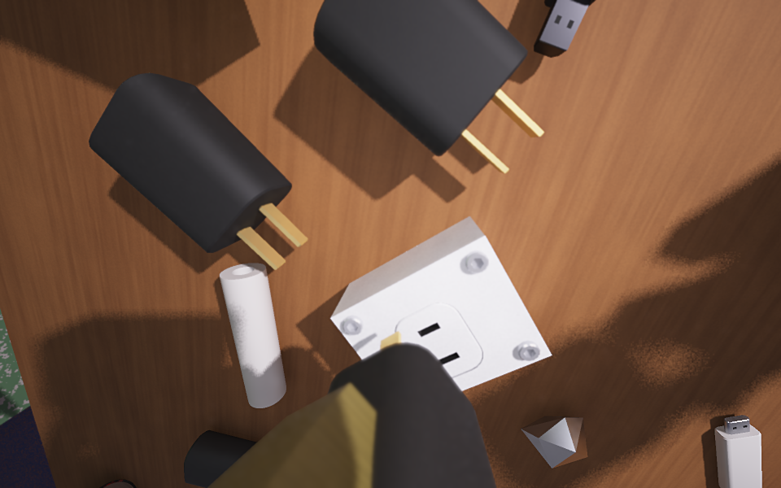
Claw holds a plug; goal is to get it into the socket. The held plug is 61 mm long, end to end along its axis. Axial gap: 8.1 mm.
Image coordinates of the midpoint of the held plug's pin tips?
(403, 351)

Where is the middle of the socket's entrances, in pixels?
(438, 344)

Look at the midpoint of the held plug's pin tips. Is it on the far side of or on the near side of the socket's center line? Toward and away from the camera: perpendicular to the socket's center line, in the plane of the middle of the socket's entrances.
near side

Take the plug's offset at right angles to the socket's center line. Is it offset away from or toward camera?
Toward

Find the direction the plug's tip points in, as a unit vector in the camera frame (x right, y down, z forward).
[0.03, -0.31, 0.95]

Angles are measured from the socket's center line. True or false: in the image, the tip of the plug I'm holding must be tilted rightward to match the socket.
True

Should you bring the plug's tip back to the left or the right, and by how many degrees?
The right, 4°

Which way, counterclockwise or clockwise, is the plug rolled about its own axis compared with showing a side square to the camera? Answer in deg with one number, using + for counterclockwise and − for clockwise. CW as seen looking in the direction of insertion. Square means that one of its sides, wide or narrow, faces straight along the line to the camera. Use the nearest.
33
